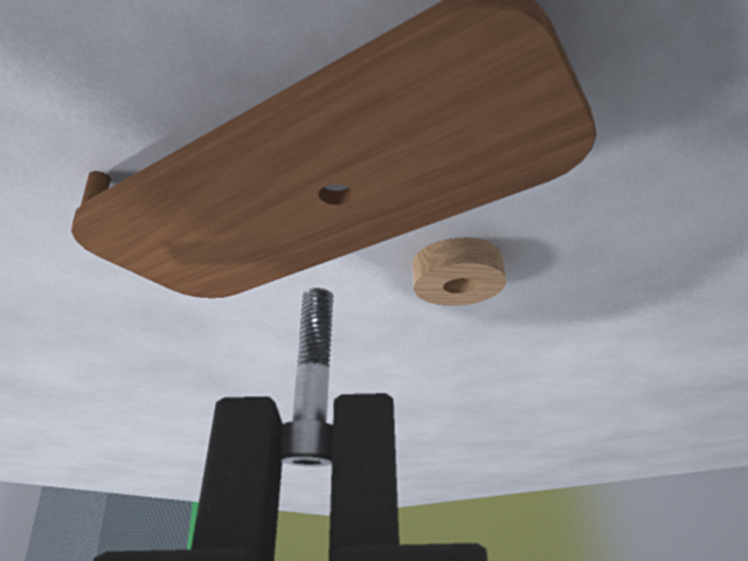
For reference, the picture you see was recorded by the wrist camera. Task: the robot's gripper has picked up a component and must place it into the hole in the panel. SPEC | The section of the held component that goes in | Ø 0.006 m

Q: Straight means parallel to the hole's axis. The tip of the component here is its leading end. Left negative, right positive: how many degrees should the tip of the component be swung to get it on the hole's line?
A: -2°

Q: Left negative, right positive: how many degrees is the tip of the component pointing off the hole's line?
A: 2°

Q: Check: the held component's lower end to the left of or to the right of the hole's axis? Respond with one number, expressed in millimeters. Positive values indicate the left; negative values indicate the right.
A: +3.0

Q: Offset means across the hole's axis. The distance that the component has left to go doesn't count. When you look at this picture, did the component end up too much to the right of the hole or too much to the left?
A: left

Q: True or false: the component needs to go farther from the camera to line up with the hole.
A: True

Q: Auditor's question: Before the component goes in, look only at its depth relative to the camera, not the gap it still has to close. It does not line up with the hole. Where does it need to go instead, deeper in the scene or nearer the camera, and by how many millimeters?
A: Deeper in the scene, 1.0 mm

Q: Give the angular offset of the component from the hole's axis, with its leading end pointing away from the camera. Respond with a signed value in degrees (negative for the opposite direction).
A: 0
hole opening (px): (335, 194)
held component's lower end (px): (318, 294)
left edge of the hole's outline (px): (318, 194)
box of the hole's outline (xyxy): [318, 184, 353, 205]
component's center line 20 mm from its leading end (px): (310, 399)
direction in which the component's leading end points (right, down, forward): [0.02, -0.88, 0.47]
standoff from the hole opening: 23.5 mm
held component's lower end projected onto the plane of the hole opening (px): (321, 191)
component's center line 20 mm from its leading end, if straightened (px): (315, 399)
